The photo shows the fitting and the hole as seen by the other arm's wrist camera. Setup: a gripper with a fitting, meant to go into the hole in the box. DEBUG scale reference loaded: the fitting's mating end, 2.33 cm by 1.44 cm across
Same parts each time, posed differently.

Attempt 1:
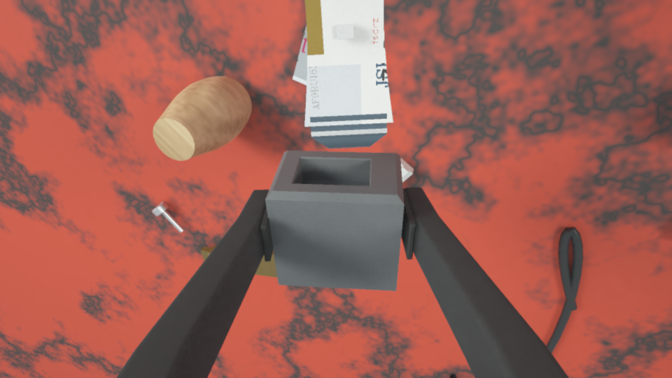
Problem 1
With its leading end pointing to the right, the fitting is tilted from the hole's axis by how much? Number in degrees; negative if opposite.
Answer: +1
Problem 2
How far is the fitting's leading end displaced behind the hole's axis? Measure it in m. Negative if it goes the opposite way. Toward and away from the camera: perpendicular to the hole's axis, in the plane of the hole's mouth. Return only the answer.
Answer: -0.001
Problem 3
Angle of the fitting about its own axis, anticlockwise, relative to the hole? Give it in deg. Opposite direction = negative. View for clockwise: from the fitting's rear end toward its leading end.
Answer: +6
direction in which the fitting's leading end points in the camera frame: [0.05, 0.82, 0.57]
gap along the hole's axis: 0.012 m

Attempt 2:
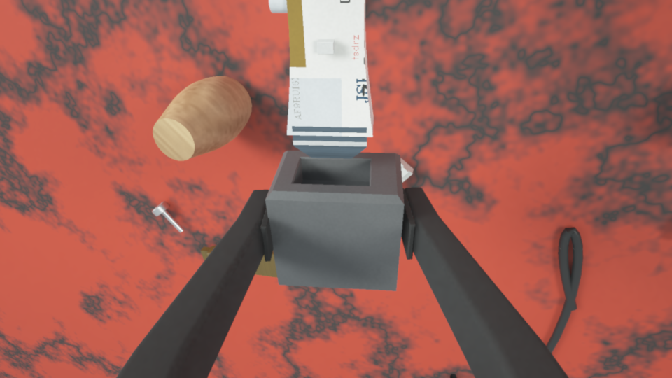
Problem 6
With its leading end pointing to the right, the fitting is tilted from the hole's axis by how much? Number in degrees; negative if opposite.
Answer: 0
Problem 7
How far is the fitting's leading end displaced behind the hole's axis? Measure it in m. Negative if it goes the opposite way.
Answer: 0.000
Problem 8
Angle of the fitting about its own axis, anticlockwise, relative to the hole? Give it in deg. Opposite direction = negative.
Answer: 0
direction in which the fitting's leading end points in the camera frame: [0.02, 0.82, 0.57]
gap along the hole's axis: 0.008 m

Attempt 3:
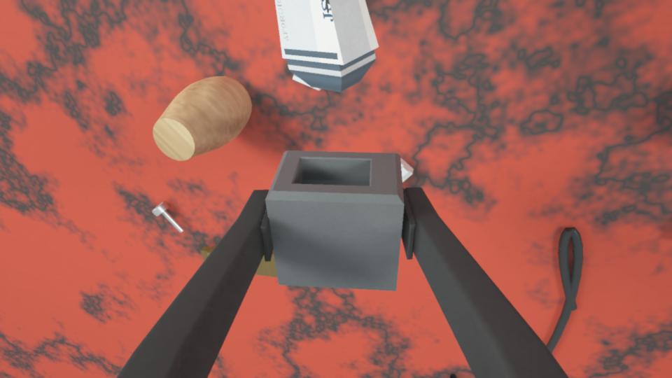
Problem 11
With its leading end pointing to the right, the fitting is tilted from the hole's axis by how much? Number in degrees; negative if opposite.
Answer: +10
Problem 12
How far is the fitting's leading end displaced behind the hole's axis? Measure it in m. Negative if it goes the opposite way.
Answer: +0.001
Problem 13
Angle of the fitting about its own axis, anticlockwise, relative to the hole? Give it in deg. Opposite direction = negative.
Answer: -40
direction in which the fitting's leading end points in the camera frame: [0.19, 0.81, 0.55]
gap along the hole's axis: 0.031 m

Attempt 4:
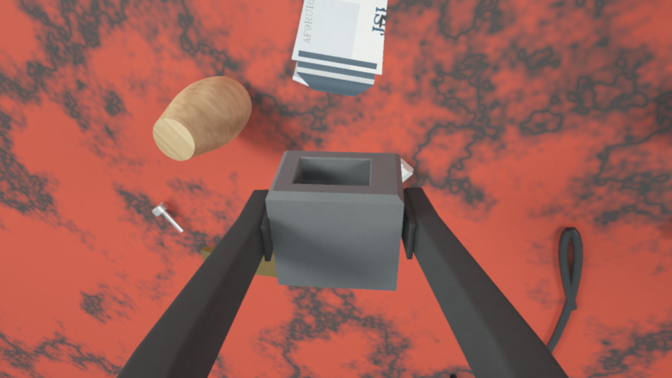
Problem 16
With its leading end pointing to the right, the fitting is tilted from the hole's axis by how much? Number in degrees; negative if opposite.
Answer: -9
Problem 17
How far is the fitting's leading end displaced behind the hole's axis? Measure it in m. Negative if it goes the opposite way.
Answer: +0.006
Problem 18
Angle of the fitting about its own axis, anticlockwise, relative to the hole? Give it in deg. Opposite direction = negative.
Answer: 0
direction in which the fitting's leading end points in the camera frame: [-0.14, 0.78, 0.61]
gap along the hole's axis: 0.028 m

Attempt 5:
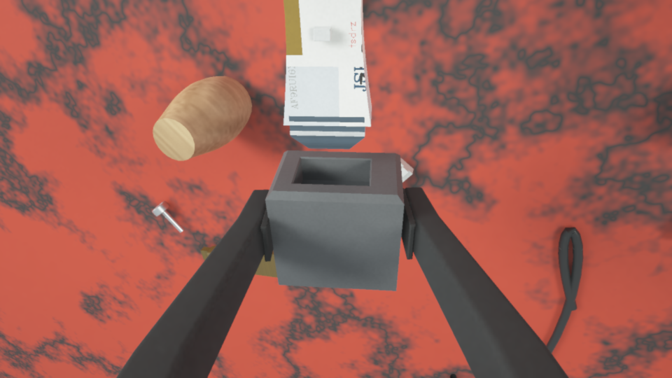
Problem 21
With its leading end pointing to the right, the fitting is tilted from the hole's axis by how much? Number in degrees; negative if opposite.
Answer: 0
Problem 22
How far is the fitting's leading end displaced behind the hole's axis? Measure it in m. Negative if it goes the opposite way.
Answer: 0.000
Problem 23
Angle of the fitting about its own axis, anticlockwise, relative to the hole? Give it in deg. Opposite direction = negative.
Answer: 0
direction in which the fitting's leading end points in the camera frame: [0.02, 0.82, 0.57]
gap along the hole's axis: 0.011 m

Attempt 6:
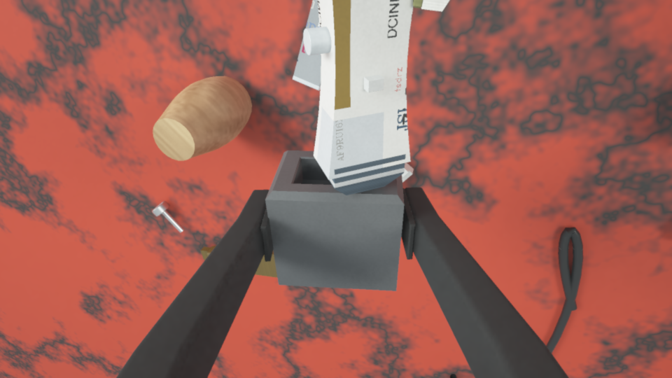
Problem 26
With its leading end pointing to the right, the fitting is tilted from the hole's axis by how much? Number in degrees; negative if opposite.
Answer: 0
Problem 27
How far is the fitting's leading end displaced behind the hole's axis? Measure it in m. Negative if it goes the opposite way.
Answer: -0.010
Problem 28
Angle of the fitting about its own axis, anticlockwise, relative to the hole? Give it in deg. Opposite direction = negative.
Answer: +26
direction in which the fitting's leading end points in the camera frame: [0.01, 0.81, 0.59]
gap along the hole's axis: 0.001 m

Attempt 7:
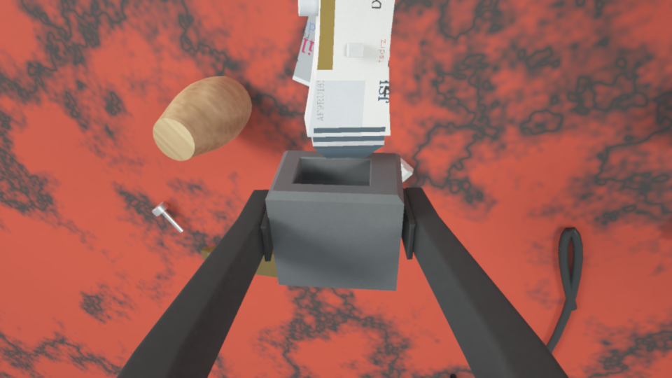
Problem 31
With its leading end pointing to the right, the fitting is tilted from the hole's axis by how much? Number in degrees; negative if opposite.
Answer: -4
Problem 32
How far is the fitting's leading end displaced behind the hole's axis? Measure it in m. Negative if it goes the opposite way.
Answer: +0.003
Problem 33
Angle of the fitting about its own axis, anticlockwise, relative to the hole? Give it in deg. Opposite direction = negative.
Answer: +13
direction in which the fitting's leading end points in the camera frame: [-0.05, 0.83, 0.56]
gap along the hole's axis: 0.005 m

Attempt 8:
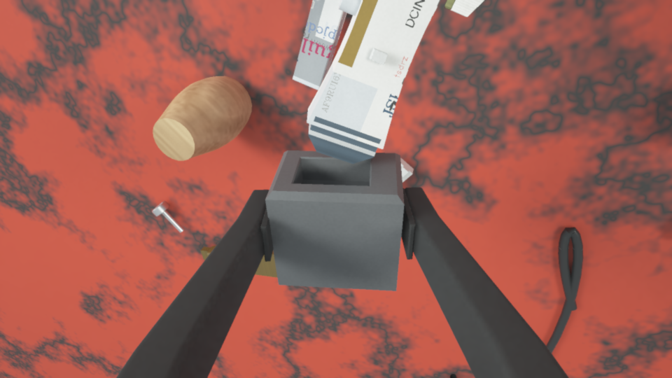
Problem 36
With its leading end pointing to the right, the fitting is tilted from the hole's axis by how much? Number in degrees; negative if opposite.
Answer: -22
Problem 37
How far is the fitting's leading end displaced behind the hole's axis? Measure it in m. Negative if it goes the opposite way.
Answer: +0.005
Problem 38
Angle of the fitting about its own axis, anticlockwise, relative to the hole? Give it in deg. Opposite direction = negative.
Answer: +6
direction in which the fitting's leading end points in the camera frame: [-0.36, 0.82, 0.44]
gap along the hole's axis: 0.004 m
